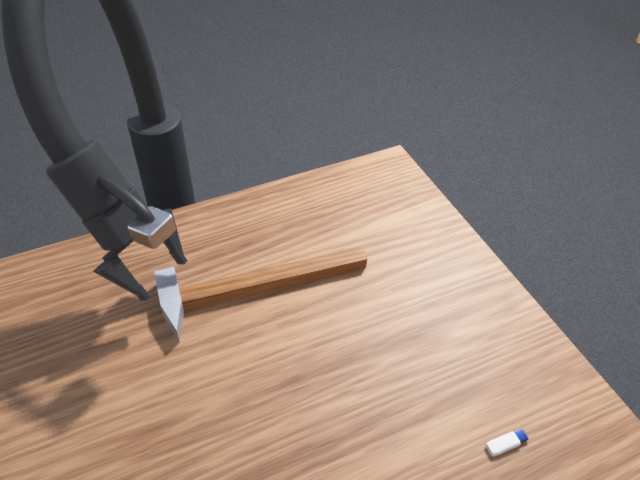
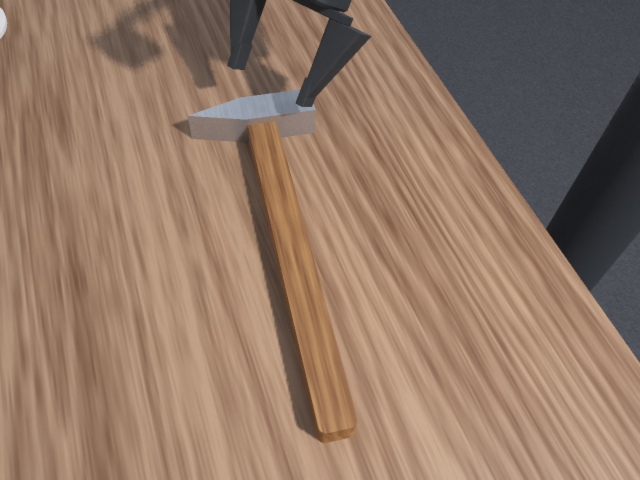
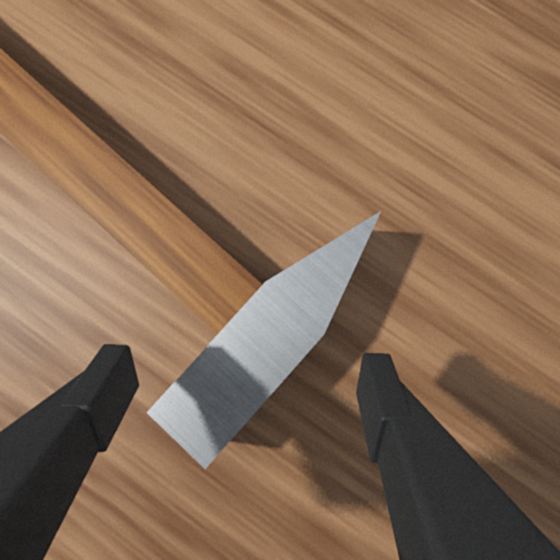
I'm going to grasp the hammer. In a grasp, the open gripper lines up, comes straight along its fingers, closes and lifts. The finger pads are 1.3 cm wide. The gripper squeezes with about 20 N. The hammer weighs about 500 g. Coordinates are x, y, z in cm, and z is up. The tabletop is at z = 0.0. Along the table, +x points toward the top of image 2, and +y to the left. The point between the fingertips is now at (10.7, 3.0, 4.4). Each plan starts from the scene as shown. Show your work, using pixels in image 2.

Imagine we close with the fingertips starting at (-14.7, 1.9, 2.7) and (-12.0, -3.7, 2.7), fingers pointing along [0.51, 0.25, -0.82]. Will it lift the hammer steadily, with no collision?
Open fingertips: (267, 409) and (361, 366)
Their height above the table: 2.7 cm
Way in: clear.
Between the pads: nothing. They close 0.4 cm short of it.
Answer: No.

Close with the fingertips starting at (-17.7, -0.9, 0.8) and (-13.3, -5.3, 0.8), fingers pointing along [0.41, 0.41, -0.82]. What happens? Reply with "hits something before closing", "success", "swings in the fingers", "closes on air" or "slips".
Open fingertips: (314, 472) and (385, 398)
Their height above the table: 0.8 cm
Way in: clear.
The fingers overlap it by 0.9 cm from their tips.
They meet a corner or a slope.
That's too steep for friction to hold.
Answer: slips
